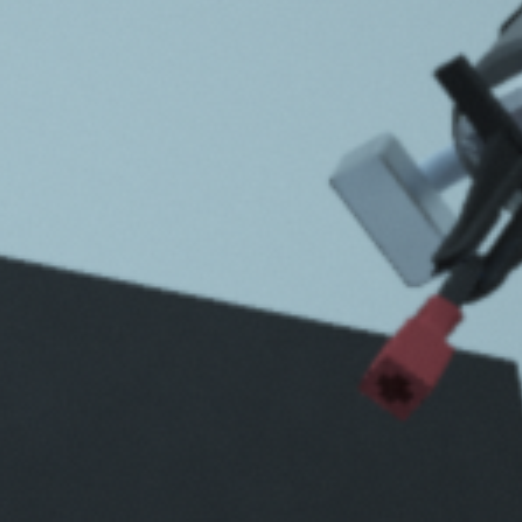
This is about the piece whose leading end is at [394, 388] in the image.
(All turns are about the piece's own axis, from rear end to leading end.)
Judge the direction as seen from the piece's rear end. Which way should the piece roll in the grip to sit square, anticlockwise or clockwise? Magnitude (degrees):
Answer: anticlockwise, 22.1 degrees
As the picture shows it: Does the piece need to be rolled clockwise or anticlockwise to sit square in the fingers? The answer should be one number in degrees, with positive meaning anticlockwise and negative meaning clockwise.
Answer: -22.1
